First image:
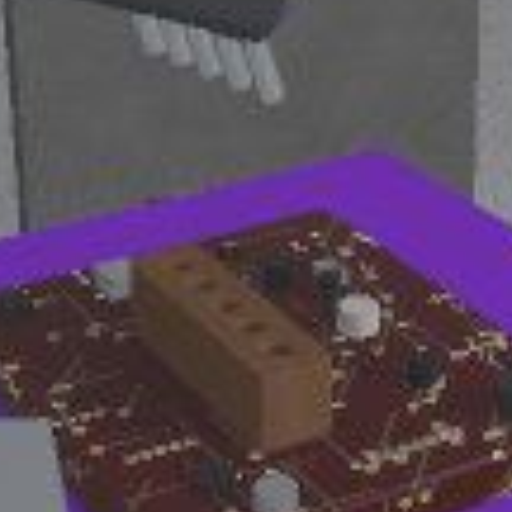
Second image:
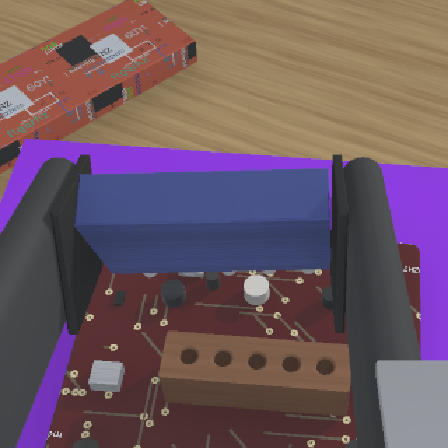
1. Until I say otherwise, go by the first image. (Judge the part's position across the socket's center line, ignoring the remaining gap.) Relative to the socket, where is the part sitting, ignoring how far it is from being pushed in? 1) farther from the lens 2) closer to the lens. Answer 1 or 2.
1

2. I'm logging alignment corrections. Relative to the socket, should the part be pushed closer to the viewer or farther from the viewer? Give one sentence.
It should be pushed closer to the viewer.

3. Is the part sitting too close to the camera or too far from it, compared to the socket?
Too far

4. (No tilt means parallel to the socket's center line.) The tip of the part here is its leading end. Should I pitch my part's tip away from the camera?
No.

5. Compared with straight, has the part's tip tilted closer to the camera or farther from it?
Farther from the camera.

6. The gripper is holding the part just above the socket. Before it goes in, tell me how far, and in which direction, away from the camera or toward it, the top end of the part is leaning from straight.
7 degrees, toward the camera

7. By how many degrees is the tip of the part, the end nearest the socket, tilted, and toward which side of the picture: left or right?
16° to the right

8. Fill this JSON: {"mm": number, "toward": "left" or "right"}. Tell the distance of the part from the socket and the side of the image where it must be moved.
{"mm": 1, "toward": "right"}

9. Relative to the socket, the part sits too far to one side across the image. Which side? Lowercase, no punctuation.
left

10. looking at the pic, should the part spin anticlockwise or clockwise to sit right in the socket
clockwise

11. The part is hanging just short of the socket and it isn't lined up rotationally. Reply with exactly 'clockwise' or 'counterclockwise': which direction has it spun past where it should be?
counterclockwise
